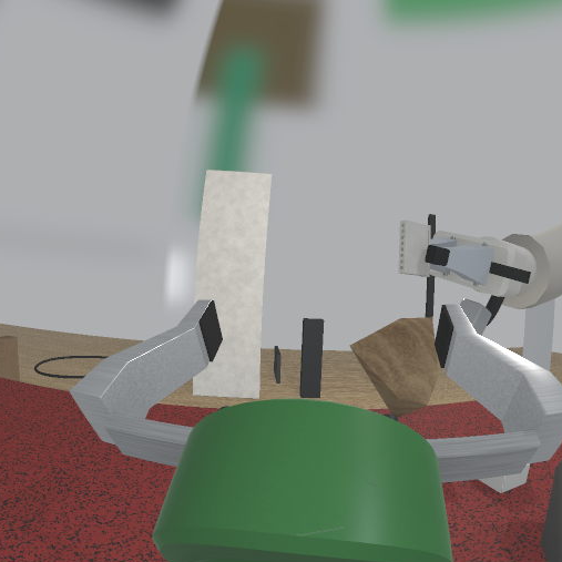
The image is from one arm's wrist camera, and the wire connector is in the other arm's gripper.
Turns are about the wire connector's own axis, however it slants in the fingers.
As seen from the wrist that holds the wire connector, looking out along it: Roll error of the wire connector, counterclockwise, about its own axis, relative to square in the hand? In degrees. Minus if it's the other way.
-14.4
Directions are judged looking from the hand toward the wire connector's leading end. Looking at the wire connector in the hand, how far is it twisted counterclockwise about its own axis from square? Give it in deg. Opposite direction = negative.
-14.4
